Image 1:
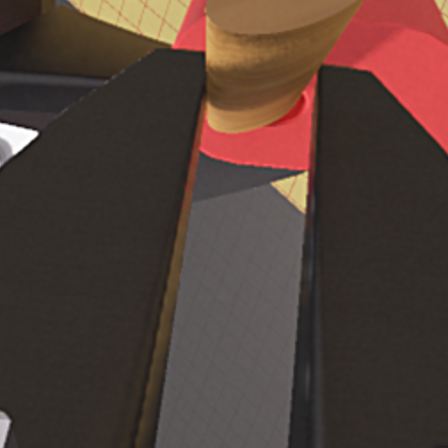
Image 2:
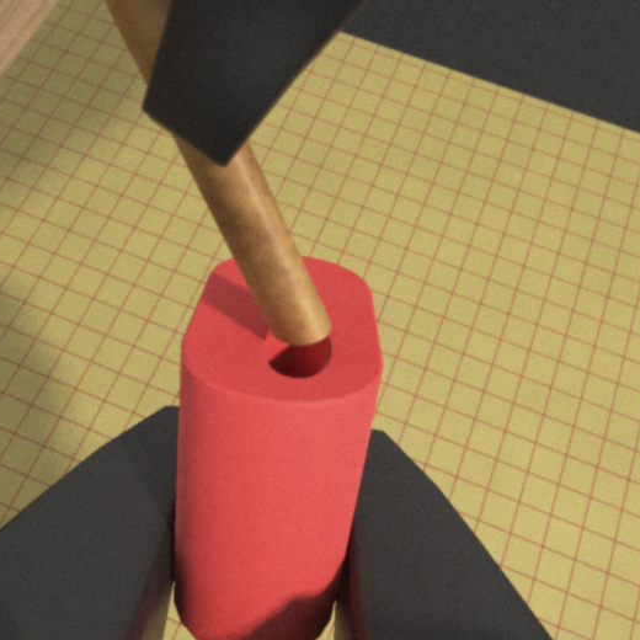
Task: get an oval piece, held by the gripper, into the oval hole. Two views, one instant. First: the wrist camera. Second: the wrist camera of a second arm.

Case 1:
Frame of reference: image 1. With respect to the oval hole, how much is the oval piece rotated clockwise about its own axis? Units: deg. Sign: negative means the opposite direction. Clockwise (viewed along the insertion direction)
-26
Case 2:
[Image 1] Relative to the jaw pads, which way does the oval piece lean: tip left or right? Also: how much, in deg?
2 degrees left
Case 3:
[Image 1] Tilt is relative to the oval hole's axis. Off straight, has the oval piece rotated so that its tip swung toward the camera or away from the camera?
Away from the camera
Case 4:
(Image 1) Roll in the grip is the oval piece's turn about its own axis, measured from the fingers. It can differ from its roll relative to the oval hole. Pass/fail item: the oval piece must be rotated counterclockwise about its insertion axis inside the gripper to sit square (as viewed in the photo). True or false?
False
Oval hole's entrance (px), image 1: (254, 99)
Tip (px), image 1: (254, 106)
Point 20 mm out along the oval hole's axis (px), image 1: (242, 191)
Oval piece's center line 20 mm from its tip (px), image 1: (265, 73)
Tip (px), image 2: (299, 326)
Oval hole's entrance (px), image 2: (296, 344)
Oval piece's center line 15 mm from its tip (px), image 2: (219, 158)
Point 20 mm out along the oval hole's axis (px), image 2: (328, 96)
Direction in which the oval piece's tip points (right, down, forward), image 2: [0.41, 0.82, 0.40]
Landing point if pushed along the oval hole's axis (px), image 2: (296, 344)
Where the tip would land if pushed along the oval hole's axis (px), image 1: (254, 99)
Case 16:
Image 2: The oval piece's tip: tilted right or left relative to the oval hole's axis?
Right
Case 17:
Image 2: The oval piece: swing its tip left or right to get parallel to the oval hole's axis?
Left
